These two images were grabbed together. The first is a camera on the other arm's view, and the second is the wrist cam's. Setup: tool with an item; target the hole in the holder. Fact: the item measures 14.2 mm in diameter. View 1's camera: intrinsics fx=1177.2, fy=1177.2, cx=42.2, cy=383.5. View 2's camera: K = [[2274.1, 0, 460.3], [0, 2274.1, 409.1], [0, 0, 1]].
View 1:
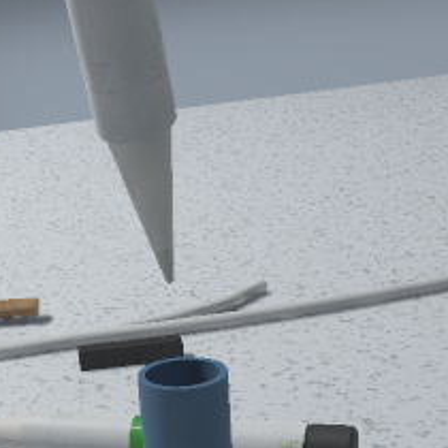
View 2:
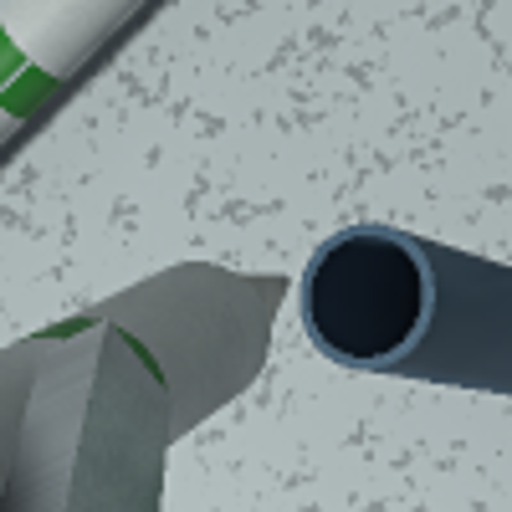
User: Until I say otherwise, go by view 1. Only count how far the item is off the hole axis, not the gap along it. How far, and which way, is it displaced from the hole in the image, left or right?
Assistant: 1.1 mm left

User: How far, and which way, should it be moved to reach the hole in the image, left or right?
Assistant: 1.1 mm right

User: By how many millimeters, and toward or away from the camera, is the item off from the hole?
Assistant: 1.7 mm away from the camera.

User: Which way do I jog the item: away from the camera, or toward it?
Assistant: toward

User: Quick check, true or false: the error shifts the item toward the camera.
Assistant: False

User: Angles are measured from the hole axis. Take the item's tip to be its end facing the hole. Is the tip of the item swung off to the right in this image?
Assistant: Yes.

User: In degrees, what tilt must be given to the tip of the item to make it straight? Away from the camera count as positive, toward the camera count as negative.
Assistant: -17°

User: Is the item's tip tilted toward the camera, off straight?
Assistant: No.
